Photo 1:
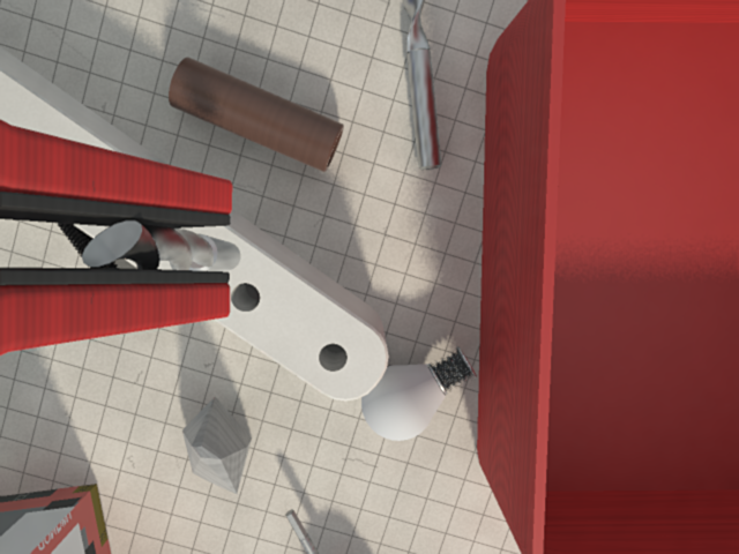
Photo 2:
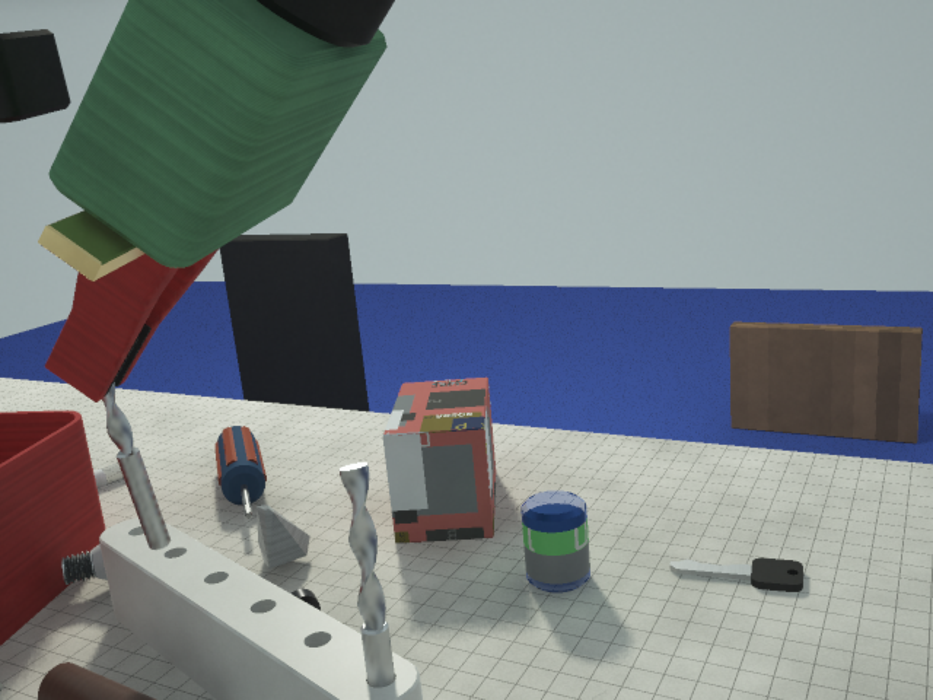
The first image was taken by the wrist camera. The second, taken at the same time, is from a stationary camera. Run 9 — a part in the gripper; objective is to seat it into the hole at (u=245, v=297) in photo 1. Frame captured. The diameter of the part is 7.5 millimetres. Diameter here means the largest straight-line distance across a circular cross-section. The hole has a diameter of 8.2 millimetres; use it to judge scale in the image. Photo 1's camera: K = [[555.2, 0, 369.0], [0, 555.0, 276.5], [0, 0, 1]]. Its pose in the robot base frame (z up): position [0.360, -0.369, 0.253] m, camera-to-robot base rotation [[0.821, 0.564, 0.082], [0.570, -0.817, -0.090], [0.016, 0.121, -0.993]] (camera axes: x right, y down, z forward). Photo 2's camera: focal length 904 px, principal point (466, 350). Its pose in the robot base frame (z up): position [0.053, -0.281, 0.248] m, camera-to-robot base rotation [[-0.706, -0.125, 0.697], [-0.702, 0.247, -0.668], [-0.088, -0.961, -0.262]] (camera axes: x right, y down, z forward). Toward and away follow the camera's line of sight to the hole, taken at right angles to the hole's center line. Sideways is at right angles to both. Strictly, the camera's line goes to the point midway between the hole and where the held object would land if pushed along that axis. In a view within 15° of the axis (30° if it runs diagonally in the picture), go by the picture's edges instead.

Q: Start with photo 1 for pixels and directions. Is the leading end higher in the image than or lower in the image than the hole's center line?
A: Higher
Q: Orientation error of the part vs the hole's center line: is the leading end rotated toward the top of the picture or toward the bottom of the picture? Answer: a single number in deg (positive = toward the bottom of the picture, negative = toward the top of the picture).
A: 6
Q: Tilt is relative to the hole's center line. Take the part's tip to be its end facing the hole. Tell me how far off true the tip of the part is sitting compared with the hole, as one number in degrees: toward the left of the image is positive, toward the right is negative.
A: 5°
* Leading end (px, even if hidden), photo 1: (226, 256)
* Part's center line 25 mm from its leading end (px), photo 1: (208, 254)
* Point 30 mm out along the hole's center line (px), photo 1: (218, 318)
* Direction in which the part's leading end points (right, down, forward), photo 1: [-0.10, -0.02, 0.99]
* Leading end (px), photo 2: (160, 545)
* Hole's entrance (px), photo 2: (175, 552)
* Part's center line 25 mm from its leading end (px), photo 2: (138, 482)
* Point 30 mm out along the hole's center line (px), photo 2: (160, 476)
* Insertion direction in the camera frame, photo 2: [0.09, 0.96, 0.26]
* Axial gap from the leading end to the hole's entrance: 9.5 mm
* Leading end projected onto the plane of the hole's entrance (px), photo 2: (165, 569)
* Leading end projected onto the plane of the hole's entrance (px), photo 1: (234, 253)
